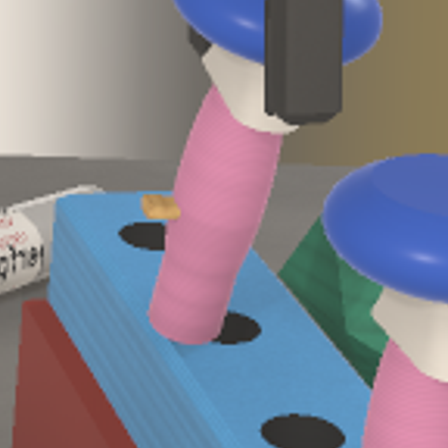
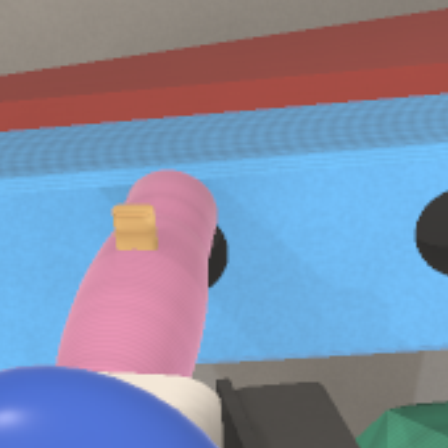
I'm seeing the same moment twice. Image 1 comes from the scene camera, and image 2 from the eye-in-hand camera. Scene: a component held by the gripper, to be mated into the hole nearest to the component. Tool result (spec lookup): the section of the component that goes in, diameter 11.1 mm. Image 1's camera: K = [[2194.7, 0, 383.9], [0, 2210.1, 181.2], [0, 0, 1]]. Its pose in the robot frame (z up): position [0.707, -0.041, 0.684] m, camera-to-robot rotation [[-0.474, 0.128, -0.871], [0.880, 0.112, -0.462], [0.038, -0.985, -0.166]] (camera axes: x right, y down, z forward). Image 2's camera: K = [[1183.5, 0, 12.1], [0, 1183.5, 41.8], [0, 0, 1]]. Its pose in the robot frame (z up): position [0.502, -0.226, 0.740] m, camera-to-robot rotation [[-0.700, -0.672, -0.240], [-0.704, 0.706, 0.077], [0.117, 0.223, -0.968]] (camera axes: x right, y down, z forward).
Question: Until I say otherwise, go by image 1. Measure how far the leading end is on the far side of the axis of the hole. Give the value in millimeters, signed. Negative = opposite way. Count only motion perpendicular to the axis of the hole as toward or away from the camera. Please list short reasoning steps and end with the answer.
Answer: Image 1: leading end at [183, 323], hole at [222, 326]
Image 2: leading end at [172, 209], hole at [180, 253]
Let g be the gap along the axis, d the offset away from image 1's camera, and s the offset to the right in image 1
s ≈ -5.7 mm
In image 1 it looks -0.1 mm out along the axis: 0.91 g + 0.42 d = -0.1
In image 2 it looks -0.5 mm across the axis (right is positive): 0.94 d - 0.35 s = -0.5
Solving: g = 1.1 mm, d = -2.7 mm
Answer: -2.7
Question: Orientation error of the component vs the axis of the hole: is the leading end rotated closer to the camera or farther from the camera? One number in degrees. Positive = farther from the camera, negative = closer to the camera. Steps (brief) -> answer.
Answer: If it were straight, the component would be seen about 65° from end-on
It's seen about 57° from end-on
Its rear end leans 65 - 57 = 8° closer to the camera, so its leading end points farther from the camera
Answer: 8
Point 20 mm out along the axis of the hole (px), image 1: [235, 202]
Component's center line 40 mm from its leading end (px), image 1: [250, 89]
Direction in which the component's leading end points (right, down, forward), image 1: [-0.28, 0.84, 0.47]
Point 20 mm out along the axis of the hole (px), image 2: [187, 332]
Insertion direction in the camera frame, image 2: [0.10, -0.25, 0.96]
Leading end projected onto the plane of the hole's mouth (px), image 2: [171, 205]
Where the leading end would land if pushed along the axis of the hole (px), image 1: [182, 330]
